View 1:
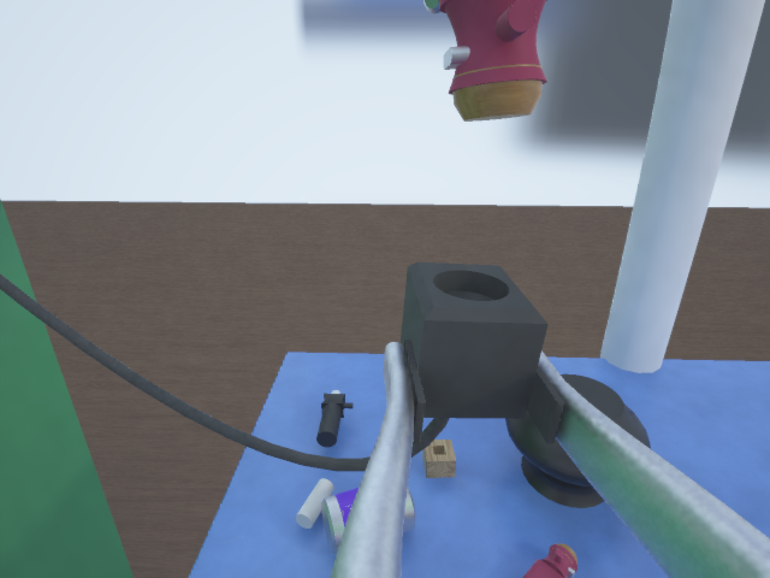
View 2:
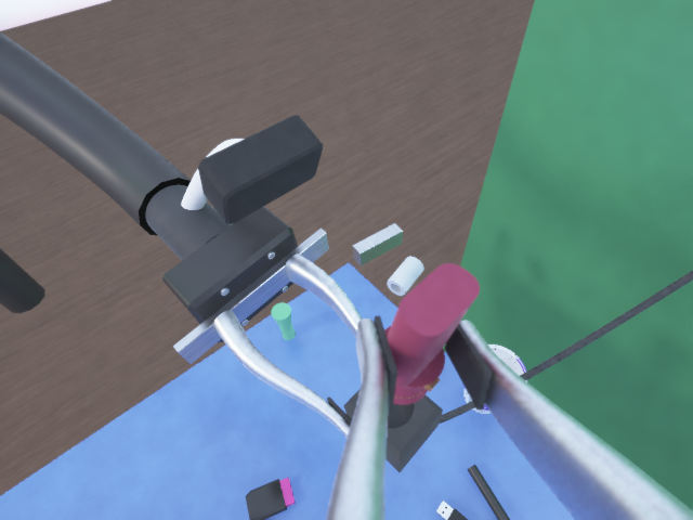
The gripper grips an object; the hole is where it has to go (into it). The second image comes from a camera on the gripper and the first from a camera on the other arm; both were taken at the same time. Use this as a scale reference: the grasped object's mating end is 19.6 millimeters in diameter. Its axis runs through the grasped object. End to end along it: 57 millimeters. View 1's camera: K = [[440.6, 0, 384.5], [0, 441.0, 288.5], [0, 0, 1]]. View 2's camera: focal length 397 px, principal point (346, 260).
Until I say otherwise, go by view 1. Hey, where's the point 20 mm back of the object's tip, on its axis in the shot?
(495, 20)
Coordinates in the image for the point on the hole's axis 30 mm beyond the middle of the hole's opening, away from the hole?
(489, 167)
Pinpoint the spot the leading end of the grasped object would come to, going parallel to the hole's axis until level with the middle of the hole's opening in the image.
(470, 279)
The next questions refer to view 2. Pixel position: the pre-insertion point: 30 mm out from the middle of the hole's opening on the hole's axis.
(390, 381)
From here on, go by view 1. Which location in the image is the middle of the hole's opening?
(470, 284)
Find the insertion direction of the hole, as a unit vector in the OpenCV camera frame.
[-0.07, 0.91, 0.41]
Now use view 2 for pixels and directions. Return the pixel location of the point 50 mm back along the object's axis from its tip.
(433, 311)
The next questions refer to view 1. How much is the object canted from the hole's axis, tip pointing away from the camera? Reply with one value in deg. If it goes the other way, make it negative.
-5
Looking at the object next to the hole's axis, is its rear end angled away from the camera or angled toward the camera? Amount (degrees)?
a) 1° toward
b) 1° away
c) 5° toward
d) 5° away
d
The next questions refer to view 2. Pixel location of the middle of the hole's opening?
(391, 404)
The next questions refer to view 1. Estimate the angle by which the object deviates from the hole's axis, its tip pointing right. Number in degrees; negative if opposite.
10
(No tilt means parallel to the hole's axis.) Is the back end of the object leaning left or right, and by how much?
Left, 10°
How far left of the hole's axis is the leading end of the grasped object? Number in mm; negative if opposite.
0
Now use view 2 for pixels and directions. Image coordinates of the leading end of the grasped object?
(396, 379)
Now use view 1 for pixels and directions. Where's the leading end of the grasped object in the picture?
(496, 117)
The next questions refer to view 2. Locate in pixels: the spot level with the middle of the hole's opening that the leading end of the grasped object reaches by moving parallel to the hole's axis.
(396, 412)
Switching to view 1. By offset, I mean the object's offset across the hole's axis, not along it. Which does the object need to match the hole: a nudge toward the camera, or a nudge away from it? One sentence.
It needs a nudge toward the camera.
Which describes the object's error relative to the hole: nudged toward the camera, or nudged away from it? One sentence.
It's nudged away from the camera.
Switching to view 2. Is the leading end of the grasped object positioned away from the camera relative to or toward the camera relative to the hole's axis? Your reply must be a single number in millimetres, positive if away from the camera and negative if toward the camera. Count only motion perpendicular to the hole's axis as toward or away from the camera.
-3
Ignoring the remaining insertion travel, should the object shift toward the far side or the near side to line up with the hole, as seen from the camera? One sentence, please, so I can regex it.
It should shift toward the far side.
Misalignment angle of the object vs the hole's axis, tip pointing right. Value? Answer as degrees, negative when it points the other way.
-11
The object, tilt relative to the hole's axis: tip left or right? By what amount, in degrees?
Left, 11°
